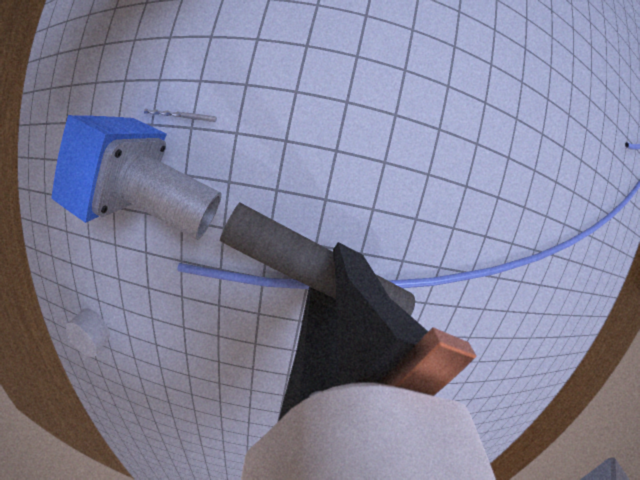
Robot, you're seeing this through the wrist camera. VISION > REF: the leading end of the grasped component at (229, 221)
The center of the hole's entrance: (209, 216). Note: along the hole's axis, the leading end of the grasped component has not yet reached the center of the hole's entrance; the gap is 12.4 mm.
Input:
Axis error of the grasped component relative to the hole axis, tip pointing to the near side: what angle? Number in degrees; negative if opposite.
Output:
2
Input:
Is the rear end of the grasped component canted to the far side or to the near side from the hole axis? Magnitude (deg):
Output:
far side, 2°
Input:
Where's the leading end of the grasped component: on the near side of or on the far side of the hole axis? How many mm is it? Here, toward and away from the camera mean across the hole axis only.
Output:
Hard to tell from this view: somewhere between 11.0 mm to the near side and 1.0 mm to the far side. A closer look or another angle would help.
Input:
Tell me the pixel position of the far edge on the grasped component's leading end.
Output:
(231, 222)
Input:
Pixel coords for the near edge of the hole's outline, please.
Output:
(204, 214)
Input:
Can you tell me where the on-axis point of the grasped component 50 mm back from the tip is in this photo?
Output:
(309, 262)
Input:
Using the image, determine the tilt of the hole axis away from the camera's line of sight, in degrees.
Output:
78°
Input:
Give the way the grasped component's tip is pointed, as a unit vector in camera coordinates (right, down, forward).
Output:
[-0.86, -0.46, -0.22]
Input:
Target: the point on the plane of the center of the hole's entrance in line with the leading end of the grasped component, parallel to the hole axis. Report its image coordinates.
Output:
(210, 211)
